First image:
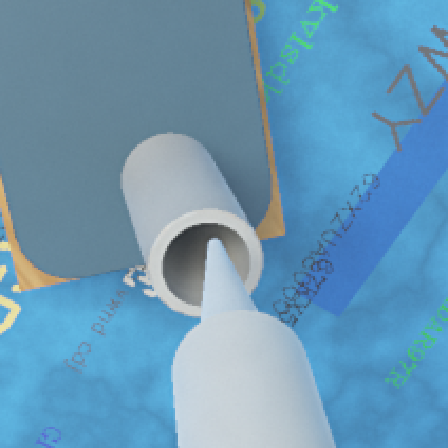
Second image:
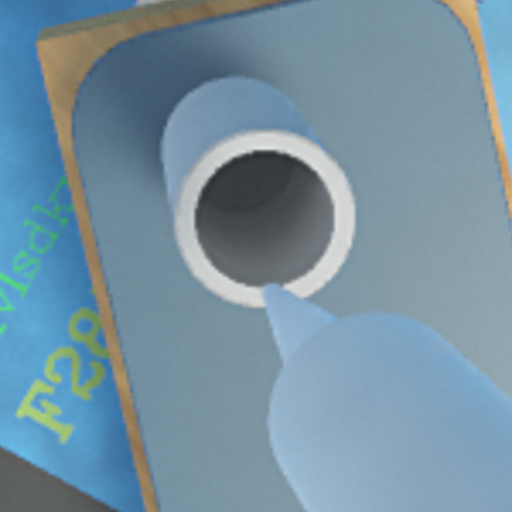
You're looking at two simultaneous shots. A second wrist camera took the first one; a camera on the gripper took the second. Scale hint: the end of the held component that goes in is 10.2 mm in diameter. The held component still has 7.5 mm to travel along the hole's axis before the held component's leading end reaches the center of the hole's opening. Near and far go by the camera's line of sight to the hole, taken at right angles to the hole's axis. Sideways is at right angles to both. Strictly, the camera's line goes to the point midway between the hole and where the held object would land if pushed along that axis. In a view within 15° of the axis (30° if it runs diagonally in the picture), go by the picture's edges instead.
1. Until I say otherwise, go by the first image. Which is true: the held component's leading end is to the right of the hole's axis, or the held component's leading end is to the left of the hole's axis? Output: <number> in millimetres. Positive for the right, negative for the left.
2.4

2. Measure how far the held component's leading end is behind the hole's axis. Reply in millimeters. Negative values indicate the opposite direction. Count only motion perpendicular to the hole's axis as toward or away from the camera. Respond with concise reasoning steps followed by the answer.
Tip at (214, 245), hole at (206, 265)
Gap along the axis ≈ 7.5 mm
Pushed straight in, it lands at (207, 229)
Its miss has a component of 32.0 px toward the viewer
Scale that way ≈ 5.97 px/mm
Offset = 32.0 / 5.97 = 5.4 mm
So: -5.4

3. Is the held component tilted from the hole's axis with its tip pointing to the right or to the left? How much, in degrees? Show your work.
Tip at (214, 245)
50 mm back along its center line: (243, 391)
If it were straight, that would be at (283, 390)
The difference has a component of 37.3 px to the left
At about 8.88 px/mm, that's 37.3 / 8.88 = 4.2 mm
Its rear end leans asin(4.2 / 50) = 5° that way, so its tip points to the right
So: 5° right

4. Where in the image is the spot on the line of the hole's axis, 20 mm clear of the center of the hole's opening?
(227, 313)

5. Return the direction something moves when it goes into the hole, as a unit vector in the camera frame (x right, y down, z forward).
[0.01, -0.38, 0.92]

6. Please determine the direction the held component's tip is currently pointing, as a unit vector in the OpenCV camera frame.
[0.10, -0.38, 0.92]

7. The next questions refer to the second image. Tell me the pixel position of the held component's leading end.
(271, 293)

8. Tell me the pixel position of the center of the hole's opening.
(264, 219)

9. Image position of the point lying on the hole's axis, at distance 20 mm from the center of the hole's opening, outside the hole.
(281, 258)

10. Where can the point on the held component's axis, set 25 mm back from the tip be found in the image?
(321, 354)

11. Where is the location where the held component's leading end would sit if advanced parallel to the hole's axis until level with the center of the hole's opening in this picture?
(266, 277)
